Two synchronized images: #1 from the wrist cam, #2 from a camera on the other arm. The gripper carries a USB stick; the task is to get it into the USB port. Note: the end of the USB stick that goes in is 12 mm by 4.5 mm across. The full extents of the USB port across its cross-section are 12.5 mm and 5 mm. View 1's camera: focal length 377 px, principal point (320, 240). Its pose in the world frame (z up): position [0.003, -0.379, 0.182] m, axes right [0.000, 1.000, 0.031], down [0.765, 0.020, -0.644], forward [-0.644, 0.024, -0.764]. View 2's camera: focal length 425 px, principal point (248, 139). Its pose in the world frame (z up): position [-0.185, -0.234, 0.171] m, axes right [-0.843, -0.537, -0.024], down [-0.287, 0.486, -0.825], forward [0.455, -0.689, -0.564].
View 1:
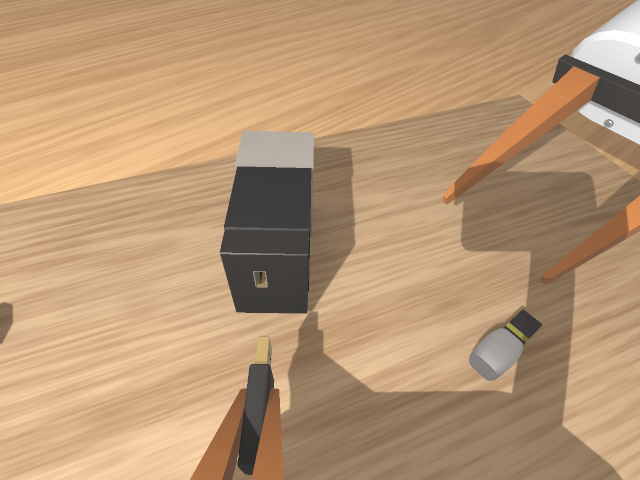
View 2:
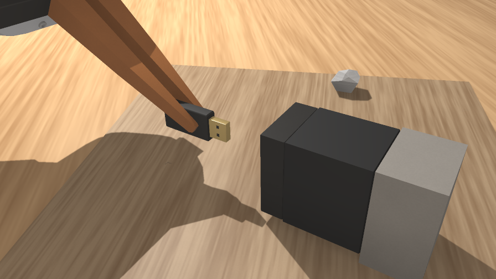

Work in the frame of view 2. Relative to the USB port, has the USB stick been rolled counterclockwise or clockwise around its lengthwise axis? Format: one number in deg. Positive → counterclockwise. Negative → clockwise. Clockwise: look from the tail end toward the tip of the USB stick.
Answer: +1.8
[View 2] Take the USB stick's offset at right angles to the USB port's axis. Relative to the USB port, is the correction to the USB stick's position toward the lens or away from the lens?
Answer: Away from the lens
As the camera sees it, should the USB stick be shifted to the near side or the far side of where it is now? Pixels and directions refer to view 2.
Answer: the far side
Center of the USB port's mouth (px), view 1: (260, 279)
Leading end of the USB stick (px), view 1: (265, 342)
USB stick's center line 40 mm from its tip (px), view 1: (254, 454)
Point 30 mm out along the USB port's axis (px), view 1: (253, 340)
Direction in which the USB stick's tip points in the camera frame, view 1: [0.00, -0.76, 0.64]
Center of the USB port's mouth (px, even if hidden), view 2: (280, 144)
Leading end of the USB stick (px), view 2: (228, 132)
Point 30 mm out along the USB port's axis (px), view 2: (234, 129)
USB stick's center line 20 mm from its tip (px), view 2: (200, 122)
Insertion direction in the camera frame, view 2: [0.84, 0.29, -0.45]
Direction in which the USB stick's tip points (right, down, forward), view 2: [0.84, 0.29, -0.45]
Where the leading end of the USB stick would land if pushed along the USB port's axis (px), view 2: (275, 148)
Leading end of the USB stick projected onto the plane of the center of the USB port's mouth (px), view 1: (271, 279)
